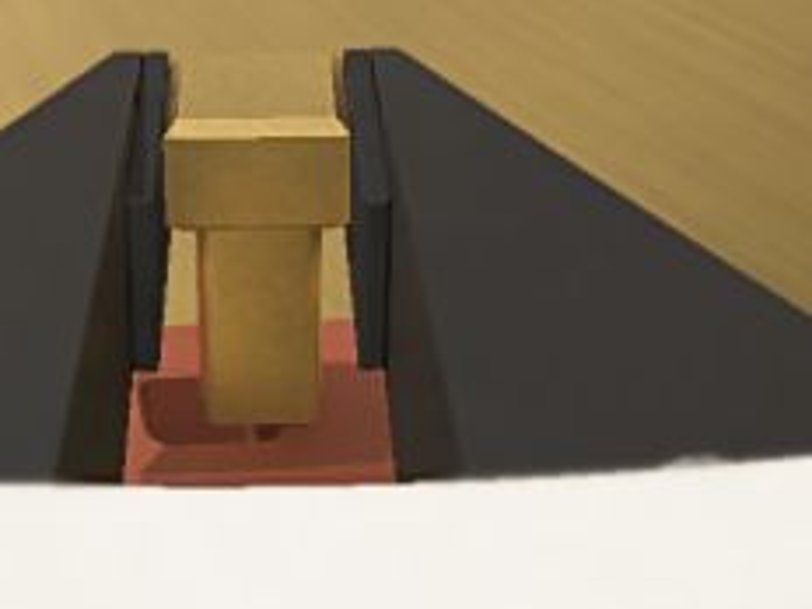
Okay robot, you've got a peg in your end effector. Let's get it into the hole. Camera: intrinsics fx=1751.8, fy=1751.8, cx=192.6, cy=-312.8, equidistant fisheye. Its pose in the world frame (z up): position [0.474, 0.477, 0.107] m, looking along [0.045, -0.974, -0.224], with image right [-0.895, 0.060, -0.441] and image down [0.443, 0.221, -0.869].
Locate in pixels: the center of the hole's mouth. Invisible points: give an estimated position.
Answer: (208, 405)
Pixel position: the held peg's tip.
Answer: (260, 396)
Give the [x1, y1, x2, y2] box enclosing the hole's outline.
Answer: [137, 369, 283, 443]
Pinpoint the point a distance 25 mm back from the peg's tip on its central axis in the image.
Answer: (256, 122)
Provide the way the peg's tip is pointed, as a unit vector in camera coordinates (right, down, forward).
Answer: [0.03, 0.98, 0.22]
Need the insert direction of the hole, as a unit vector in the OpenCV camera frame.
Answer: [-0.05, 0.98, 0.17]
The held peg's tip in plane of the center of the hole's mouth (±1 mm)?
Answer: yes
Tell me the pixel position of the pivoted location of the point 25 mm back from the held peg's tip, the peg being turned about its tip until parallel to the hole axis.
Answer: (283, 116)
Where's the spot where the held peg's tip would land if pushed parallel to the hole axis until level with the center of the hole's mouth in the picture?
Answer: (260, 402)
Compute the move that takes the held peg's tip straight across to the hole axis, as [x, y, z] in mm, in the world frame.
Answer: [3.6, 0.4, 2.1]
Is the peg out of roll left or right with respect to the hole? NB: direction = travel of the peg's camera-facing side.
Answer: left
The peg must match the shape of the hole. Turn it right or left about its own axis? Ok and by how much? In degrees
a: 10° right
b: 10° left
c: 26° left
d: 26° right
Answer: a
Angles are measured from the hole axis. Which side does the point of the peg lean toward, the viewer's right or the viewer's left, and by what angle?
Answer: The viewer's right, 4°
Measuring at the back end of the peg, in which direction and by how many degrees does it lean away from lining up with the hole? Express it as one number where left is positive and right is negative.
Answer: +4°
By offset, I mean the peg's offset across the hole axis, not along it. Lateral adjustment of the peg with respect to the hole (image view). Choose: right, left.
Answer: Left
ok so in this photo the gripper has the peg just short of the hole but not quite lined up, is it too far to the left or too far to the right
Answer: too far to the right
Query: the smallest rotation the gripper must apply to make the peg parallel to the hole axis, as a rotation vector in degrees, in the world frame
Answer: [2, -5, 1]
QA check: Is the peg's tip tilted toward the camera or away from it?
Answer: The tip is tilted 3° away from the camera.
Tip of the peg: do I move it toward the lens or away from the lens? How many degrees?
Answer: Toward the lens, 3°
